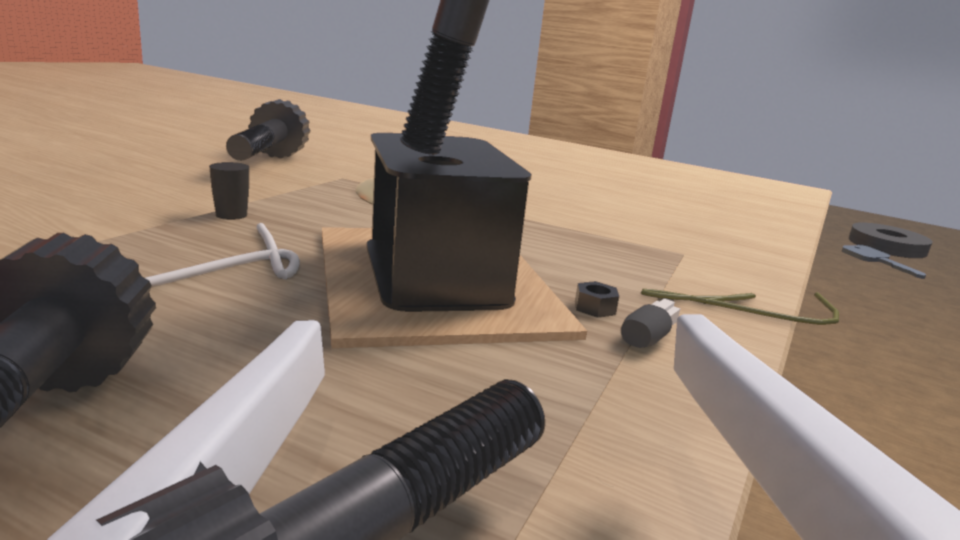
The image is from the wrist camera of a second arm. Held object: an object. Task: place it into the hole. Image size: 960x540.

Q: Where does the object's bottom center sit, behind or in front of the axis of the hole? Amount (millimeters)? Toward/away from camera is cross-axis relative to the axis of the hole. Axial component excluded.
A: Can't tell exactly from this view: somewhere between 1 mm behind and 11 mm behind. A closer look or another angle would help.
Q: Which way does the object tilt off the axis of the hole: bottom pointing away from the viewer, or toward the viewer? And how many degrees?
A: away, 6 degrees
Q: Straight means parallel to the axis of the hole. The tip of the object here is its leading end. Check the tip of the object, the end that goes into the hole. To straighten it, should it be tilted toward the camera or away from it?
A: Toward the camera
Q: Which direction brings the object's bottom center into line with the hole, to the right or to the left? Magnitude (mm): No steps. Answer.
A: right, 10 mm
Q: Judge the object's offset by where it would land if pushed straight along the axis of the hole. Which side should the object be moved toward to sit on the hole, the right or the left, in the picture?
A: right
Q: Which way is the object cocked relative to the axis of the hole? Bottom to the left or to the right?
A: left
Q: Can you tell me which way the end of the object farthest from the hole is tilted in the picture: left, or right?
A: Right
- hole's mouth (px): x=440, y=160
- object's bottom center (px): x=419, y=146
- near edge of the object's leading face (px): x=418, y=151
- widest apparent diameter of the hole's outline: 45 px
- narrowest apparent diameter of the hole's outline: 9 px
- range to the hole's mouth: 29.1 cm
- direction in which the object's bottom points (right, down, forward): [-0.33, 0.85, 0.41]
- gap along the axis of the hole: 4 mm
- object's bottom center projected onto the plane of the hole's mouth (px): x=419, y=155
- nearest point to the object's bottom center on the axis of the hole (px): x=441, y=151
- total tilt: 14 degrees
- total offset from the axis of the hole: 12 mm
